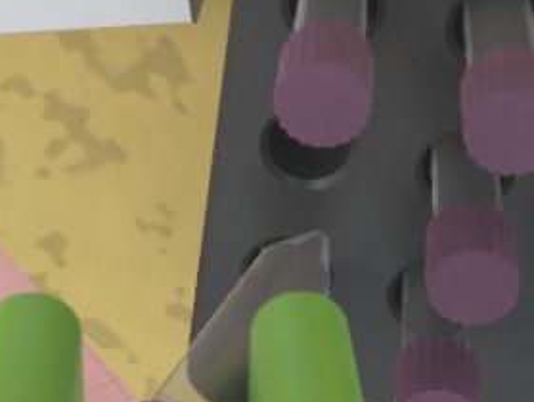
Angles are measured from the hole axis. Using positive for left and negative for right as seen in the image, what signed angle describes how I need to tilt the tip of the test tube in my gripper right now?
19°
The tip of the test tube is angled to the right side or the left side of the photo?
It is angled to the right side.
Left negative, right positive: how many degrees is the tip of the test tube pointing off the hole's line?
19°
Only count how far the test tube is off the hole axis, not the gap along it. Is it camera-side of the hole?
Yes.
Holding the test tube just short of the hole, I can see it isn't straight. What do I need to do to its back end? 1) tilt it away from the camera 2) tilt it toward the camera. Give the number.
2
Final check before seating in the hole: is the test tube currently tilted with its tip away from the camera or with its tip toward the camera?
It is tilted with its tip 3° toward the camera.
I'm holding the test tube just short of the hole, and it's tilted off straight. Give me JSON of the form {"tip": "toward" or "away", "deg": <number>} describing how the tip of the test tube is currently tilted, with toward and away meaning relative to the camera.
{"tip": "toward", "deg": 3}
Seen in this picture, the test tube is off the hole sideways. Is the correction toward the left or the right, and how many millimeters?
Toward the left, 2.4 mm
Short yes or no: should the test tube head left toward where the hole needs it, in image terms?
Yes
